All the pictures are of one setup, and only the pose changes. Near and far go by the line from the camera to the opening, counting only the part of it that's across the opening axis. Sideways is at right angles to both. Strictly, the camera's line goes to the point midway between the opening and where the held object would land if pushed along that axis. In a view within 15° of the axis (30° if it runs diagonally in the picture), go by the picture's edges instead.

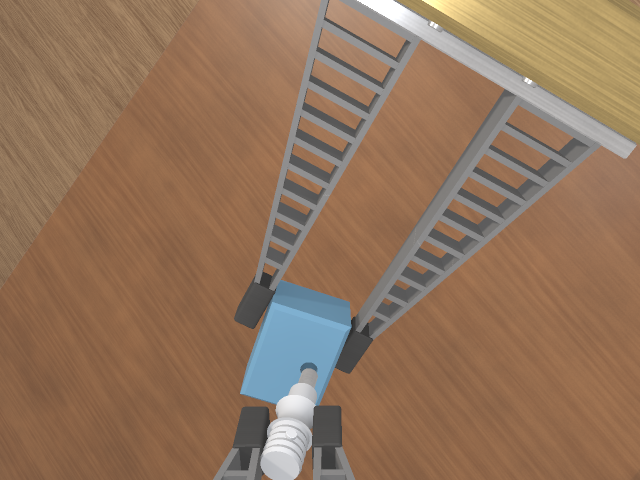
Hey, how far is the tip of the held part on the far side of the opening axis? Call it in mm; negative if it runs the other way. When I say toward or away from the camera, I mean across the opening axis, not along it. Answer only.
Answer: -3.4

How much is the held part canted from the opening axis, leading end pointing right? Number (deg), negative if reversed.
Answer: 9.0

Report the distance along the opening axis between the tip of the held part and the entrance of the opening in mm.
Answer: 8.6 mm

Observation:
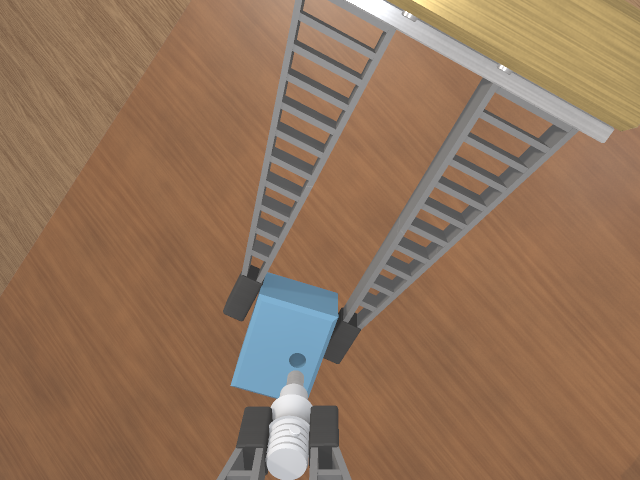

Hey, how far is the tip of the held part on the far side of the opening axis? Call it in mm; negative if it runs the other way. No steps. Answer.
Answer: 0.0

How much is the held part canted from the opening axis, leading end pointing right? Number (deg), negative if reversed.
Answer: 0.0

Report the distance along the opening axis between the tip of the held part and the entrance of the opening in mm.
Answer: 11.5 mm

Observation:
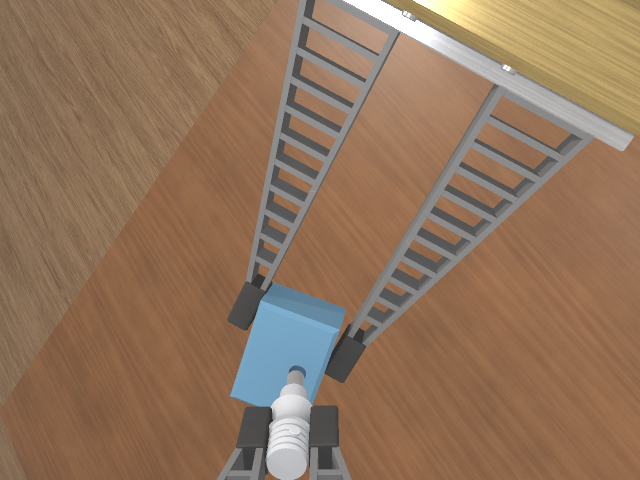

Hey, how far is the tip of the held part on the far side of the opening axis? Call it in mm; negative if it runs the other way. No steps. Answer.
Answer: -0.1

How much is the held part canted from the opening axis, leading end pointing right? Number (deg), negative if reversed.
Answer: -9.0

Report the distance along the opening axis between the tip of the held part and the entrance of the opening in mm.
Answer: 3.1 mm

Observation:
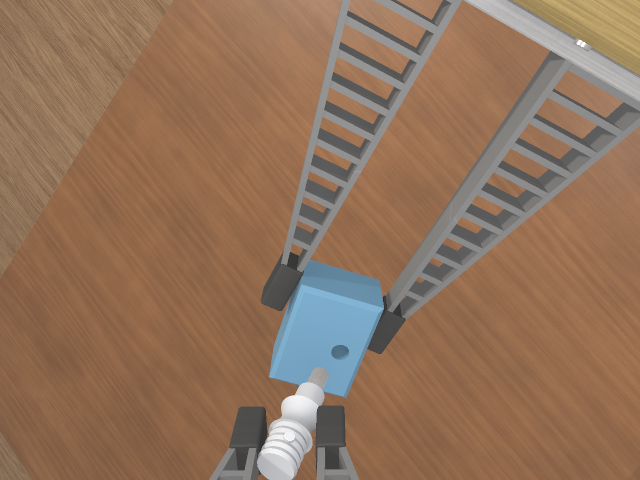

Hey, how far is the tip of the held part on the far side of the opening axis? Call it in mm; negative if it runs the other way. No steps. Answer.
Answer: 5.4

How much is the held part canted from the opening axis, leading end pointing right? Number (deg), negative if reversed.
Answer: 16.4

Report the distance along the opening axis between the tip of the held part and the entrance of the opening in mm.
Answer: 5.6 mm

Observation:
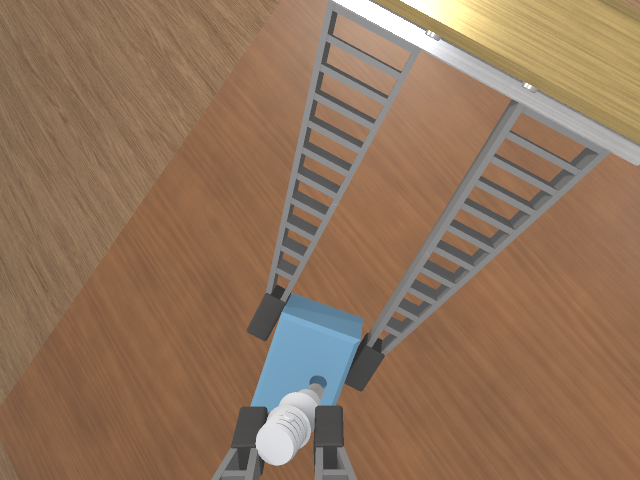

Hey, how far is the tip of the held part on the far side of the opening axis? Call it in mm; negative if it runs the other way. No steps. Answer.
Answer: 0.0

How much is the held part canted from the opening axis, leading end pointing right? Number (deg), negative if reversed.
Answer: 9.8

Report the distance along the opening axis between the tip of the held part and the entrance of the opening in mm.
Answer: 6.0 mm

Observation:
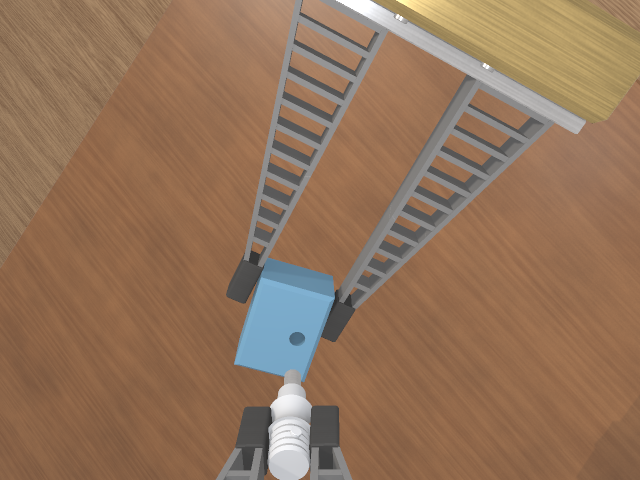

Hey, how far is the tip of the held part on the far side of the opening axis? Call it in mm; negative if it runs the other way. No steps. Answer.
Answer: -1.2

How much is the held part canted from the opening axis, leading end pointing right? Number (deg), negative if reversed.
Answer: 0.0

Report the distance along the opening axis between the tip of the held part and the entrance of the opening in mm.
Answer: 28.6 mm

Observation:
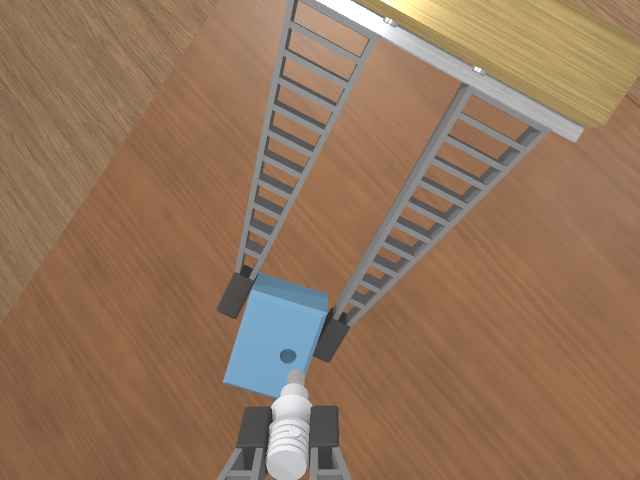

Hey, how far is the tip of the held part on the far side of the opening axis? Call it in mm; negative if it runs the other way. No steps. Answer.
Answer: -1.5

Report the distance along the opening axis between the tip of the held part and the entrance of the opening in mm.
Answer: 17.5 mm

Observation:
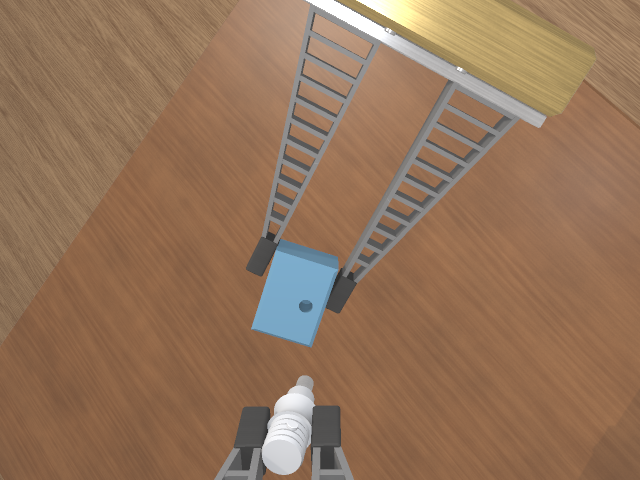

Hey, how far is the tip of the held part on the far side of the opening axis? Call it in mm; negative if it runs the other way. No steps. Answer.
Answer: 3.2

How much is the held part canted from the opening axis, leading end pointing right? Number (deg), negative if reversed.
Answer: 6.3

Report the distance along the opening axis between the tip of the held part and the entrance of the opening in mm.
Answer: 67.8 mm
